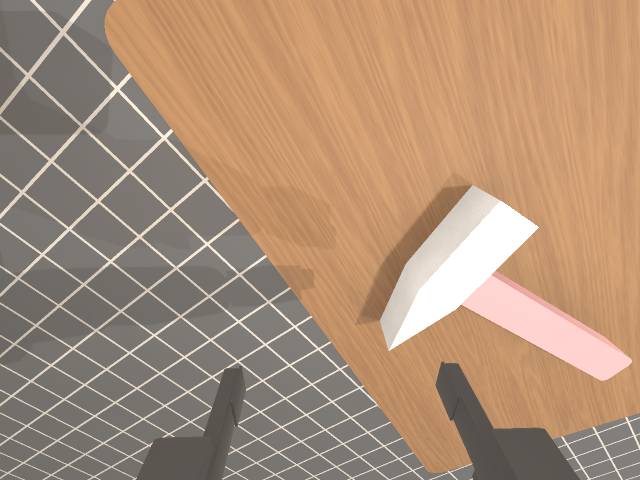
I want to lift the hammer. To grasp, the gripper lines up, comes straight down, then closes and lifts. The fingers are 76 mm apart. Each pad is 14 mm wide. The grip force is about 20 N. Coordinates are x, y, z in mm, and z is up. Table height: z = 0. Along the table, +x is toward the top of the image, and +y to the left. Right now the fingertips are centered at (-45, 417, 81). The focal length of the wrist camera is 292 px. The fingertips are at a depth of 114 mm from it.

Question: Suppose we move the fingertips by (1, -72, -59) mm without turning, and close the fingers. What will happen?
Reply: It's held firmly, and lifts cleanly.

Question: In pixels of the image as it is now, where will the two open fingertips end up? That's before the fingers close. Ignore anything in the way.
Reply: (391, 284) and (521, 281)
